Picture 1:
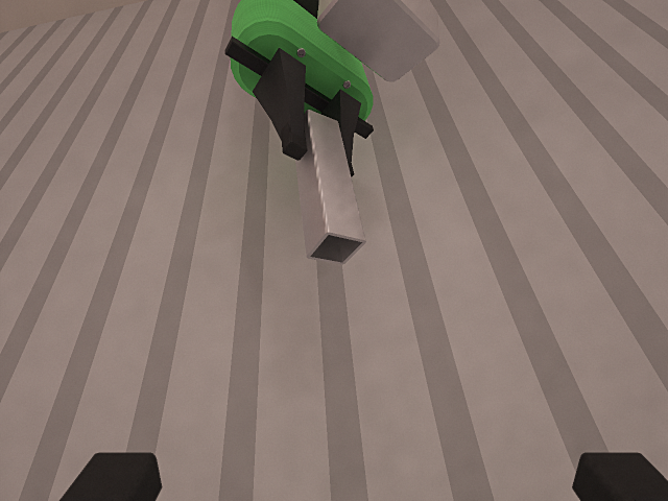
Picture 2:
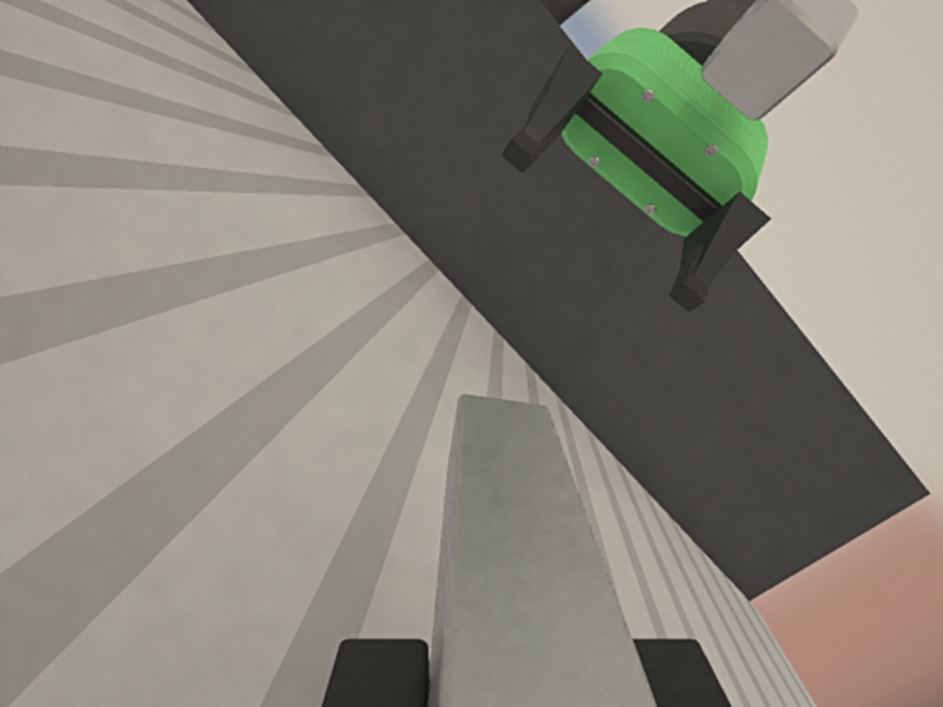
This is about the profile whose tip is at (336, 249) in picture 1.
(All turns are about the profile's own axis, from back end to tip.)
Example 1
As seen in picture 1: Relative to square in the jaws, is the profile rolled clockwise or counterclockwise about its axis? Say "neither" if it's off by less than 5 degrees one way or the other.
counterclockwise
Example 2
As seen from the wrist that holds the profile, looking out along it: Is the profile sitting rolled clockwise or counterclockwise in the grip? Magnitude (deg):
clockwise, 8.8 degrees
